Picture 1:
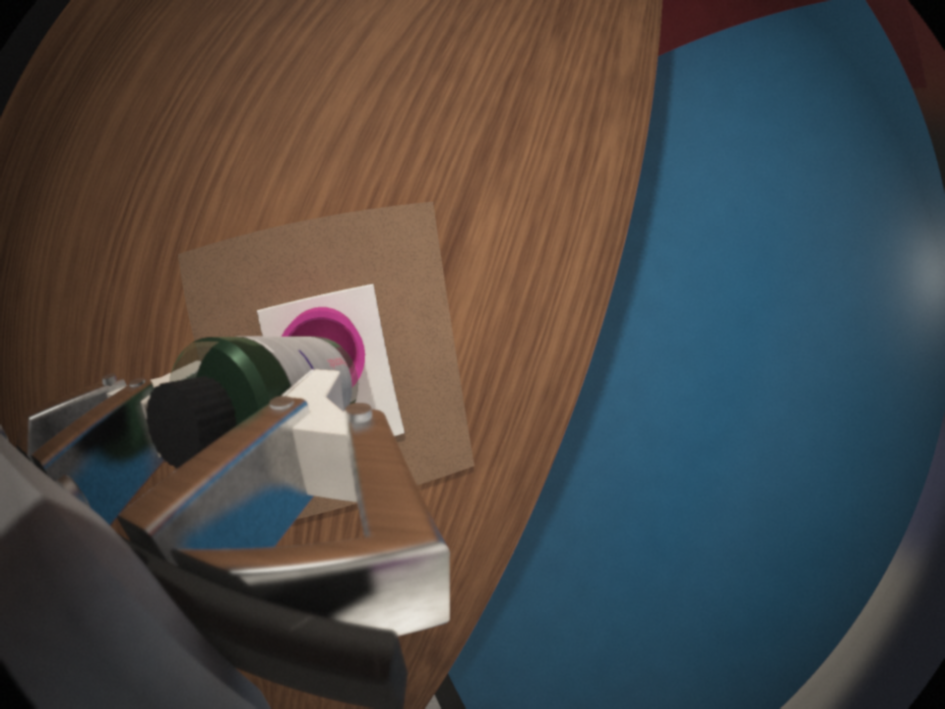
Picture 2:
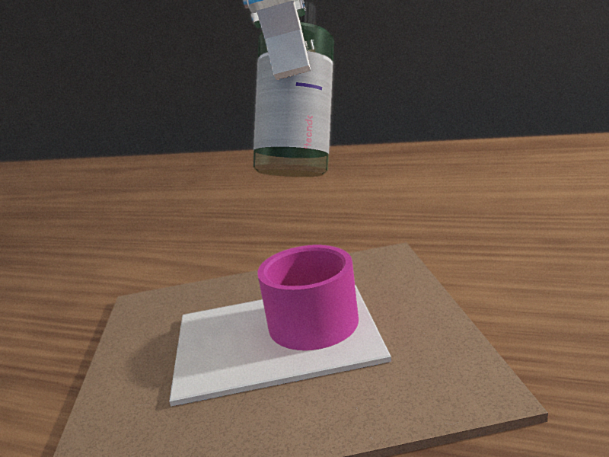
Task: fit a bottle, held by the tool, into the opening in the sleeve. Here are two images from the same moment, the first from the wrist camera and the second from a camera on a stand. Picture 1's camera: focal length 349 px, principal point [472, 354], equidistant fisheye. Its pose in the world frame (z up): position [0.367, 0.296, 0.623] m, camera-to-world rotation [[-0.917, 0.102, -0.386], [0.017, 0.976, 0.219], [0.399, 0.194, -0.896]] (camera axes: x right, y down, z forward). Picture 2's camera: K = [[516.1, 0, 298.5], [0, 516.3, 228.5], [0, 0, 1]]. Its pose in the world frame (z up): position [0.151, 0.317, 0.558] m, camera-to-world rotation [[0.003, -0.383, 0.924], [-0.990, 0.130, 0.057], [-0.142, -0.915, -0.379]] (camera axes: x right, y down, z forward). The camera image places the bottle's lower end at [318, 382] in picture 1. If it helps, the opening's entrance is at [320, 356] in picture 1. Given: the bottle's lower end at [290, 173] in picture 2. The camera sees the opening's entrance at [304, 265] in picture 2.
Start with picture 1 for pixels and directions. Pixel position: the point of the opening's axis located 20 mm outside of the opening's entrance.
[320, 365]

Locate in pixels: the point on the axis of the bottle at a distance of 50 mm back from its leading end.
[239, 405]

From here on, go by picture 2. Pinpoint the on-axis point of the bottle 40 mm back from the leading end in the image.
[294, 84]

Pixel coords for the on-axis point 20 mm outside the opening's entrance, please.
[298, 227]

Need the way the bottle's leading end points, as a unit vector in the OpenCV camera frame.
[-0.05, 1.00, 0.00]

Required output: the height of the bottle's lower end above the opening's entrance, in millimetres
46.3 mm

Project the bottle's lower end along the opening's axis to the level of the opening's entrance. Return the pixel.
[304, 265]

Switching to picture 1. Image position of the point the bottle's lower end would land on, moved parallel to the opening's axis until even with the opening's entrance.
[320, 357]

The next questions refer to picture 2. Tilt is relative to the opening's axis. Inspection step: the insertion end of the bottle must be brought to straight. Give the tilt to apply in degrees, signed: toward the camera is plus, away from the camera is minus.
-22.2°

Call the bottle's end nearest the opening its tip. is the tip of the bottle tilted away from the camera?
no
